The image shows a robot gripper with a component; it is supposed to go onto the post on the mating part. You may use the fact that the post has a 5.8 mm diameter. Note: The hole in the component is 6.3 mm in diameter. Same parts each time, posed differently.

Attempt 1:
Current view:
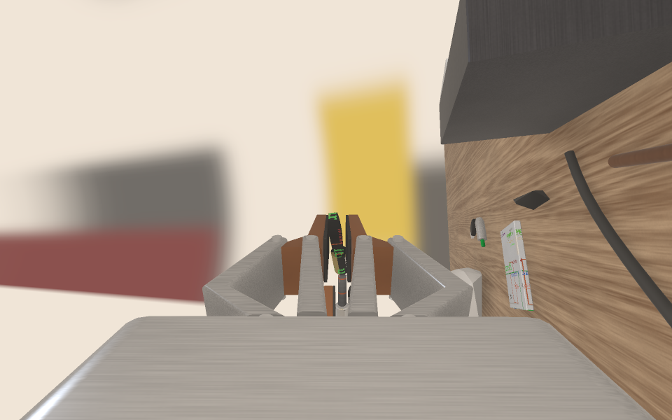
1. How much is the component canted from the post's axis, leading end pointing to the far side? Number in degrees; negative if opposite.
+24
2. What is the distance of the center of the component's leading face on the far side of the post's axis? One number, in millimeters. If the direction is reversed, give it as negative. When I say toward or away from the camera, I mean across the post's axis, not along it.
-1
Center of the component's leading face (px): (341, 268)
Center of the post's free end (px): (342, 274)
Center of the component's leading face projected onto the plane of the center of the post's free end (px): (341, 275)
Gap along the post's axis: 5 mm

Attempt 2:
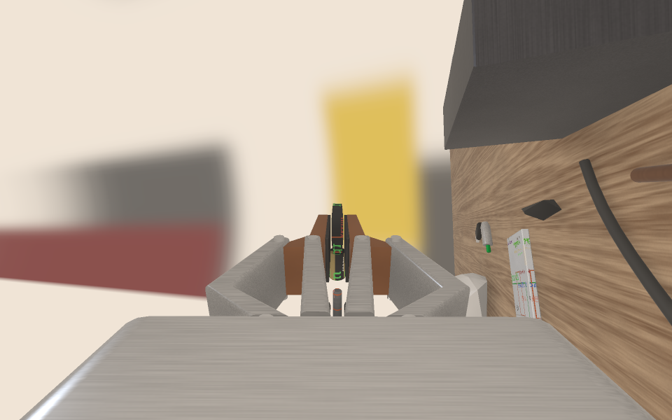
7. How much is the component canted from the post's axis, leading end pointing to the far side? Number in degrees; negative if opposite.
0
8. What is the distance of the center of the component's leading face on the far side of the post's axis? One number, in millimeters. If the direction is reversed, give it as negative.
0
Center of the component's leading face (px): (337, 276)
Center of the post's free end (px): (337, 290)
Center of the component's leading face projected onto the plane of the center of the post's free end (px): (337, 290)
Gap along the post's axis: 10 mm

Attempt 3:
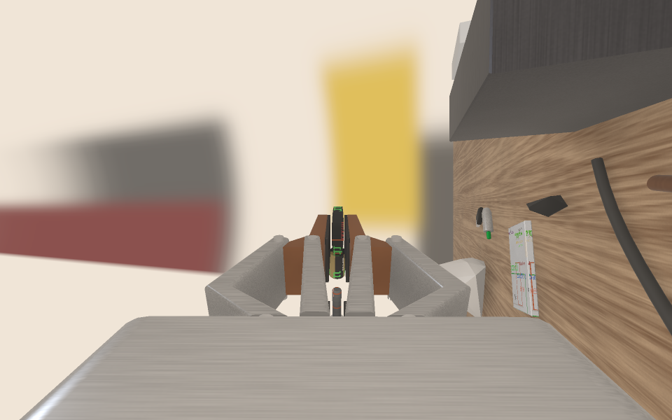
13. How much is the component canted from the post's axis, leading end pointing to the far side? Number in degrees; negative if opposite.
+4
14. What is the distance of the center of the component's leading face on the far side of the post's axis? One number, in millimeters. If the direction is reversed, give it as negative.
+5
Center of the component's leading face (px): (337, 274)
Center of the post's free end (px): (336, 289)
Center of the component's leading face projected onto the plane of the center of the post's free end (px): (337, 283)
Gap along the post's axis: 7 mm

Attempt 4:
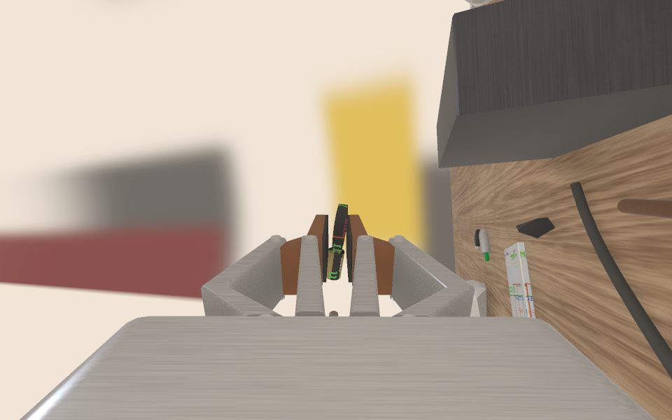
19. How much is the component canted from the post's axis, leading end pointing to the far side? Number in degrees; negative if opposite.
+1
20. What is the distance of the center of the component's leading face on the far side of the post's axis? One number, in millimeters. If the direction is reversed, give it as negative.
+2
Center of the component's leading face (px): (332, 276)
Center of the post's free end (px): (333, 312)
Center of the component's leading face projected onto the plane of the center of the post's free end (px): (333, 310)
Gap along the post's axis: 25 mm
